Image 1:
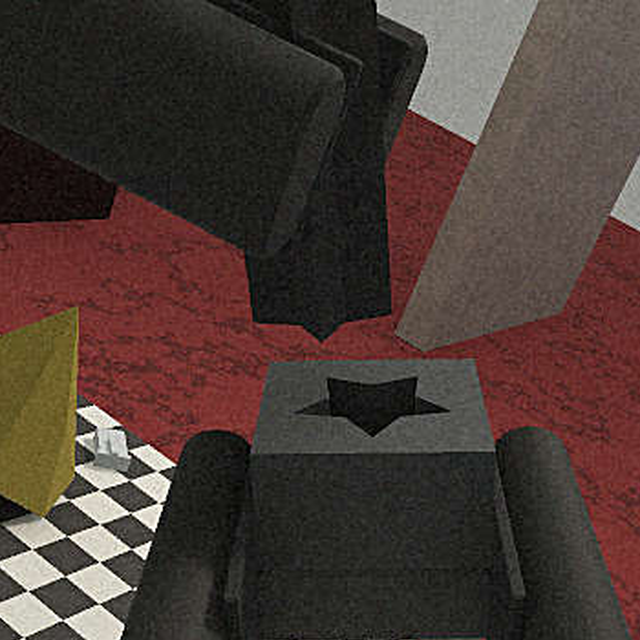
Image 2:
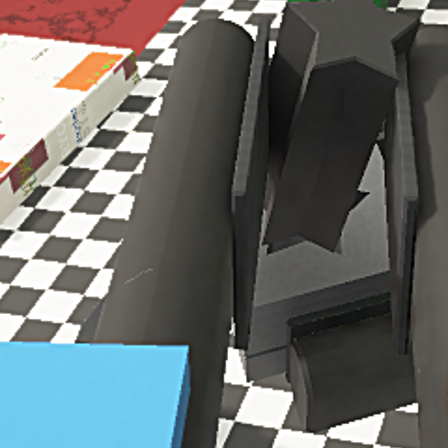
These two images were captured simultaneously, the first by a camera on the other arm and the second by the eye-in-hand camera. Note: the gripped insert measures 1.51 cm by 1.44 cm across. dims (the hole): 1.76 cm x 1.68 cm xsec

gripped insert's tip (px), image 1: (323, 309)
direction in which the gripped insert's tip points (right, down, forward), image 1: [0.06, 0.81, 0.58]
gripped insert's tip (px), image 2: (298, 207)
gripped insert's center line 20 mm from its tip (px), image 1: (306, 132)
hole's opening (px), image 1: (372, 402)

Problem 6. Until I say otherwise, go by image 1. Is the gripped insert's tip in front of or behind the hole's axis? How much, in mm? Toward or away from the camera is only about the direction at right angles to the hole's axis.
3 mm behind

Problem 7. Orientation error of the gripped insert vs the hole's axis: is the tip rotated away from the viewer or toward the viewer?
away

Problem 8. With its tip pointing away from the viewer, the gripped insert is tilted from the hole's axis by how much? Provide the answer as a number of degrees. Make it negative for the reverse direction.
9
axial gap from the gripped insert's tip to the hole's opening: 10 mm
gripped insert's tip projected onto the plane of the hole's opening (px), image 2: (298, 246)
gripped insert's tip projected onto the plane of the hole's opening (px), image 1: (325, 392)
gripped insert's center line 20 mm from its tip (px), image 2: (326, 117)

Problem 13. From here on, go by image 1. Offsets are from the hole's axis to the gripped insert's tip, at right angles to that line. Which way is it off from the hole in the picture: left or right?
Left
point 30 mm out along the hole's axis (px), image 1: (369, 126)
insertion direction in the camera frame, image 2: [-0.02, 0.64, 0.77]
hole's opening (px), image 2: (307, 208)
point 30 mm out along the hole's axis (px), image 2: (308, 76)
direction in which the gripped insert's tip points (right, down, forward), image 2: [-0.19, 0.63, 0.76]
